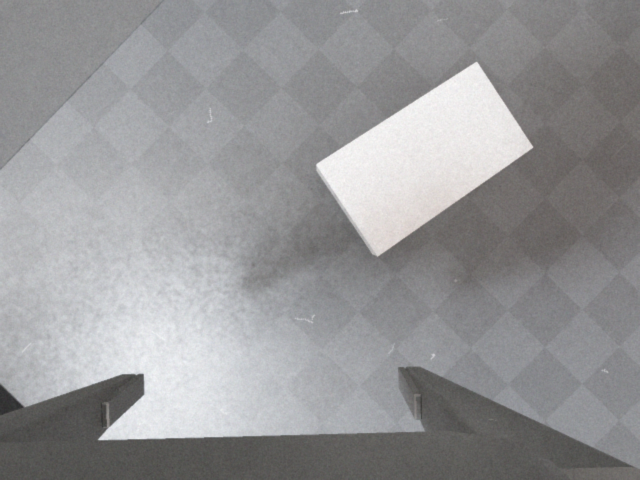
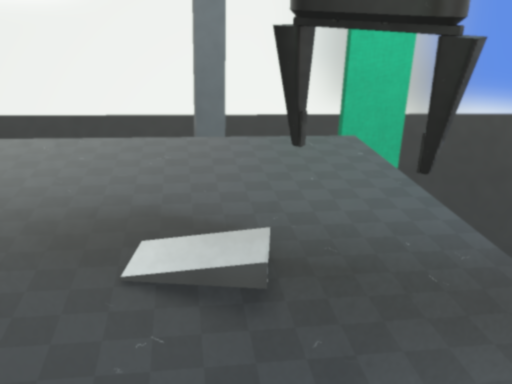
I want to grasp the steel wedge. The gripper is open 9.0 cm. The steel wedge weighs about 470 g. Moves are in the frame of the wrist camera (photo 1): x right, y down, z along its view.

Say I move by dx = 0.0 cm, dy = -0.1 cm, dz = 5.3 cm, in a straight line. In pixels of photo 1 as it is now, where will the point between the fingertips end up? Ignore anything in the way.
(283, 343)

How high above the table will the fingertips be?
2.2 cm

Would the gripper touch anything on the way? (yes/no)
no

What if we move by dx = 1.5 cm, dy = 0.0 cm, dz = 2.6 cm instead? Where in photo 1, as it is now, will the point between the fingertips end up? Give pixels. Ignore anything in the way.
(314, 360)

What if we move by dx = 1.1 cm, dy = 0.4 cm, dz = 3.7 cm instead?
(306, 362)

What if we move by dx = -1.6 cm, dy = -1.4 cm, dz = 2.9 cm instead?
(240, 325)

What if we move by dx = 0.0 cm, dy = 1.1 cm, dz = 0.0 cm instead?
(271, 411)
